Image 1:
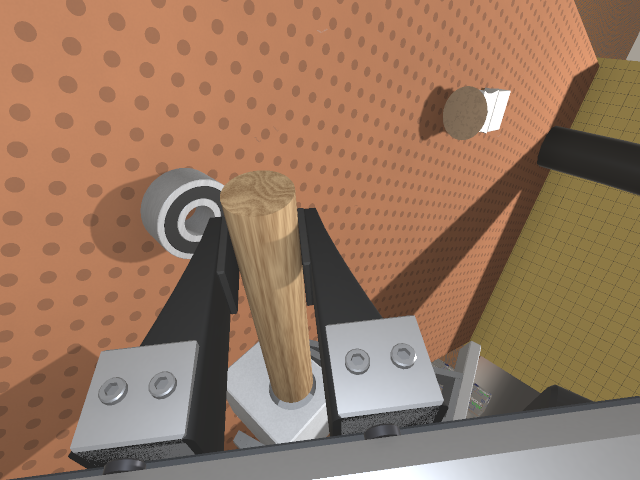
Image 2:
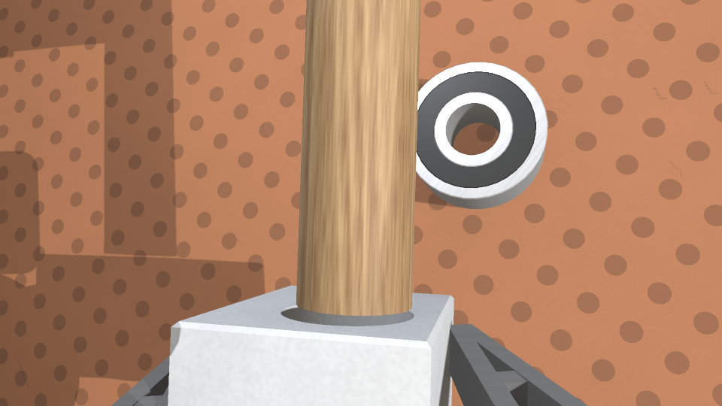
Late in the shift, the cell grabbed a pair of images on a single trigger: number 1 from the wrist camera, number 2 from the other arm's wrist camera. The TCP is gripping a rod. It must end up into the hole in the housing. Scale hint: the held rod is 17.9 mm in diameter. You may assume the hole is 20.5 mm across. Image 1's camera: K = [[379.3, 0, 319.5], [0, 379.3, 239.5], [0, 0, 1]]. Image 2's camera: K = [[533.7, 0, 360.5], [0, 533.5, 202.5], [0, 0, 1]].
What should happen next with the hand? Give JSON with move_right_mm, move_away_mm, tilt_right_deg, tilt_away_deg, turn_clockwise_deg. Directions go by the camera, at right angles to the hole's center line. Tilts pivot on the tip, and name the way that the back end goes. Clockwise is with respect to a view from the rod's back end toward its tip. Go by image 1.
{"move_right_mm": -0.2, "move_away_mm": -1.1, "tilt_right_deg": 0, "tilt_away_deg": 0, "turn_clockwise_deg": 0}
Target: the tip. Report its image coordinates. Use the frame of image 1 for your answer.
(292,381)
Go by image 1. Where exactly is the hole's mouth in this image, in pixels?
(292,385)
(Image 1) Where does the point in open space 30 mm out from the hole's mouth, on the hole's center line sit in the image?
(285,350)
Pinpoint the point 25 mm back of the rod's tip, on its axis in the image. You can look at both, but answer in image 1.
(286,353)
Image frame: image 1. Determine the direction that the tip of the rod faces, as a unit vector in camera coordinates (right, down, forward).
[0.03, 0.71, 0.71]
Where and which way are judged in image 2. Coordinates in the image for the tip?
(354,304)
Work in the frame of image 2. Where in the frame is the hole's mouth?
(347,312)
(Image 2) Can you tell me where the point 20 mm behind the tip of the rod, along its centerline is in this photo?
(358,176)
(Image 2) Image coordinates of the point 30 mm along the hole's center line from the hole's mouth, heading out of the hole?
(353,119)
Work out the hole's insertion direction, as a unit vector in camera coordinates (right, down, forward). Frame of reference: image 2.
[-0.03, 1.00, -0.03]
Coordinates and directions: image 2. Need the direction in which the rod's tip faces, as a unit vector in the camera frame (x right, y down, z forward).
[-0.03, 1.00, -0.02]
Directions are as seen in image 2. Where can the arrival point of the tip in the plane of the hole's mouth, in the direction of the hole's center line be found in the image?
(353,312)
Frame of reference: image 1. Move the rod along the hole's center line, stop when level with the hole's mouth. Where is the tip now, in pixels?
(292,383)
